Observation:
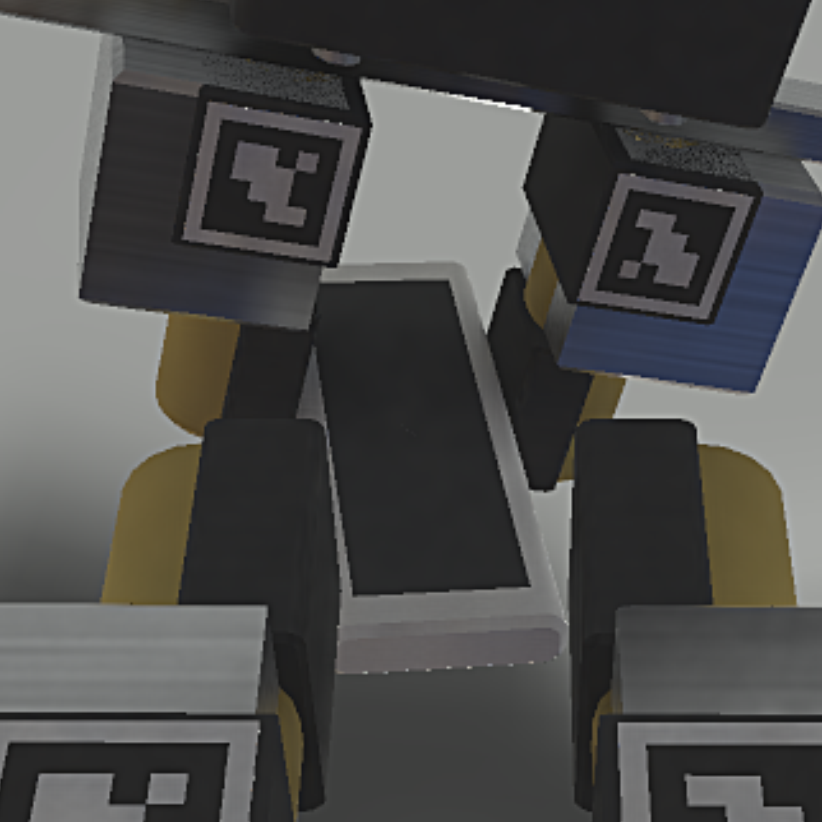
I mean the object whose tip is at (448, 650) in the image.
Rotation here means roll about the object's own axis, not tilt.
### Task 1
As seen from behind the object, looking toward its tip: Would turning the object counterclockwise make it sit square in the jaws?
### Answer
Yes
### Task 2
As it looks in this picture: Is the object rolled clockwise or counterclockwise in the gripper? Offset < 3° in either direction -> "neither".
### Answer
Counterclockwise
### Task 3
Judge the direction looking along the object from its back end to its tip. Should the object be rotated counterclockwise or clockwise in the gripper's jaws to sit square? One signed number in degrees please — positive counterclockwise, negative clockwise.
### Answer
+12
